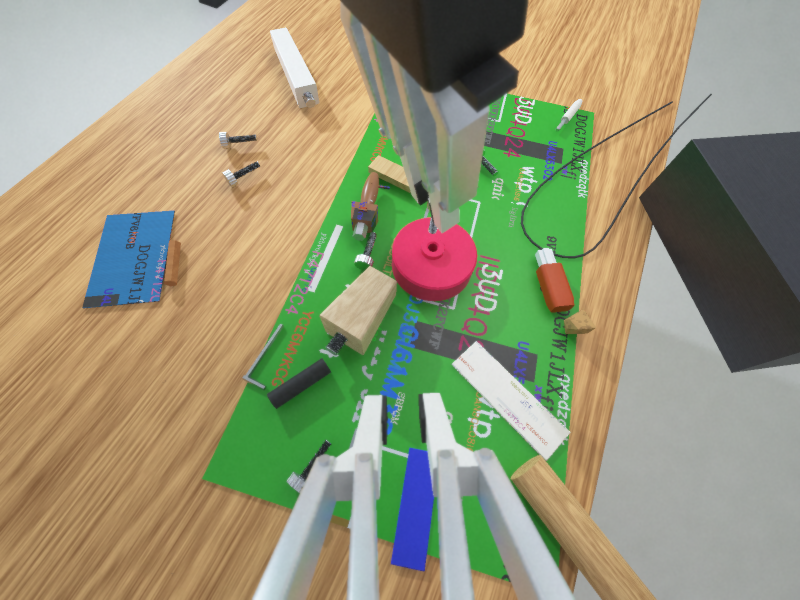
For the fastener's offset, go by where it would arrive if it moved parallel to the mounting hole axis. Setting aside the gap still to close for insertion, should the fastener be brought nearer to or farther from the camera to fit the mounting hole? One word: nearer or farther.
farther

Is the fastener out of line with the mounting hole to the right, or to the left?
left

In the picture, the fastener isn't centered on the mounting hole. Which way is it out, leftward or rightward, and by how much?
Leftward, 3 mm

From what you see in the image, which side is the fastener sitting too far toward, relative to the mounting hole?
The left
